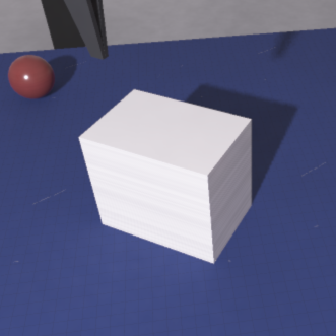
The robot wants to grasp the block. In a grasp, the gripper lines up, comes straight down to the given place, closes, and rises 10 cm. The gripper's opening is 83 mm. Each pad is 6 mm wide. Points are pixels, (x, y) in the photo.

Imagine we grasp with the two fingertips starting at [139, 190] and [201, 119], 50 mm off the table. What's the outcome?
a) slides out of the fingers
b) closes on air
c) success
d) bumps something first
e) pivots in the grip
c
